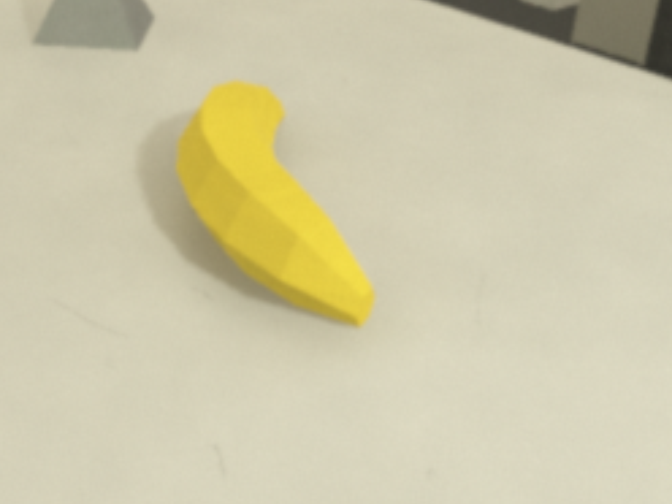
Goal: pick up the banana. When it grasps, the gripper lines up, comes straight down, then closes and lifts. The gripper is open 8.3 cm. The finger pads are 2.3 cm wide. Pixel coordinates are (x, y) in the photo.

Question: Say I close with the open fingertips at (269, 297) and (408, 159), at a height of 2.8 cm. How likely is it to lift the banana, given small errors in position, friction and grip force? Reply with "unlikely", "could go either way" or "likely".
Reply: unlikely
